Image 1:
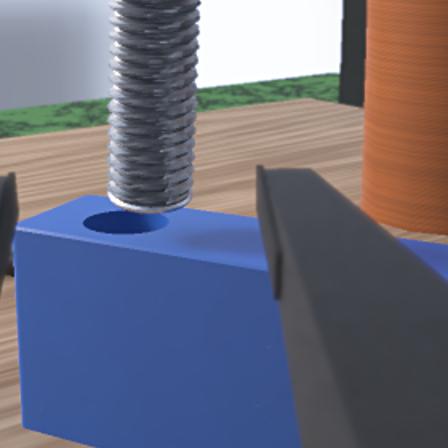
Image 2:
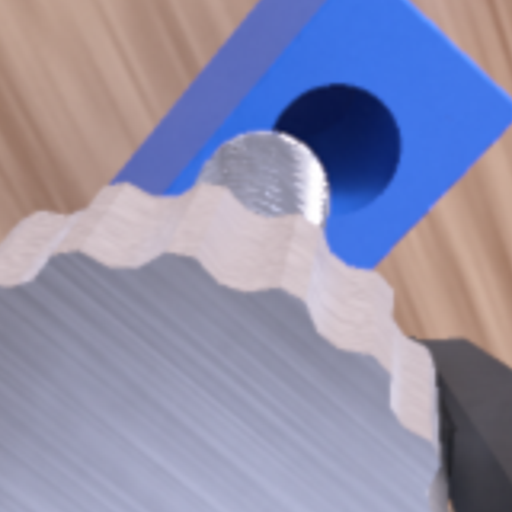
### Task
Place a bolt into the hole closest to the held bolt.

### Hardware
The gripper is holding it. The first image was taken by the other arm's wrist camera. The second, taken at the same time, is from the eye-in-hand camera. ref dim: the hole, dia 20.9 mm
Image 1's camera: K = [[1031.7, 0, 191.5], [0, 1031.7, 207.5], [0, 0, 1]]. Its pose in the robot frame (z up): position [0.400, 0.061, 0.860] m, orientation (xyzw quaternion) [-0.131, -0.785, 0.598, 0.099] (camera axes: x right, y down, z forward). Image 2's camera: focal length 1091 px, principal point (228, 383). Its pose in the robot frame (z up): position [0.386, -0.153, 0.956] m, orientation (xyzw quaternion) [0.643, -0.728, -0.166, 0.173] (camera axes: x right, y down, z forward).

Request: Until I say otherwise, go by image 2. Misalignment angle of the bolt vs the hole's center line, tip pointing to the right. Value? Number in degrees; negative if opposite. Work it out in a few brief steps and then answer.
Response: Tip at (264, 194)
50 mm back along its center line: (212, 340)
If it were straight, that would be at (294, 338)
The difference has a component of 77.9 px to the left
At about 9.2 px/mm, that's 77.9 / 9.2 = 8.5 mm
Its back end leans asin(8.5 / 50) = 10° that way, so its tip points to the right
So: 10

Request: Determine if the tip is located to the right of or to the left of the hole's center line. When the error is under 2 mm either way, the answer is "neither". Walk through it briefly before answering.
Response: Tip at (264, 194), hole at (334, 151)
Gap along the axis ≈ 8.9 mm
Pushed straight in, it lands at (260, 176)
Its miss has a component of 78.2 px to the left
Scale that way ≈ 6.49 px/mm
Offset = 78.2 / 6.49 = 12.0 mm
So: left
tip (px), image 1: (149, 197)
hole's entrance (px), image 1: (126, 221)
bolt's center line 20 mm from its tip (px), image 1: (152, 114)
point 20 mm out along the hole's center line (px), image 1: (124, 140)
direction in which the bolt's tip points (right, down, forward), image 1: [-0.04, 0.90, 0.43]
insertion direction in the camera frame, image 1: [0.00, 0.96, 0.27]
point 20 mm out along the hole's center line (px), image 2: (352, 191)
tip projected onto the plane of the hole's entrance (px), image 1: (150, 234)

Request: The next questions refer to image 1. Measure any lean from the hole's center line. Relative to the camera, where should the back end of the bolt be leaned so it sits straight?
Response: Away from the camera

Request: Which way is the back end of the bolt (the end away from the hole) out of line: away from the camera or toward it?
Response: Toward it
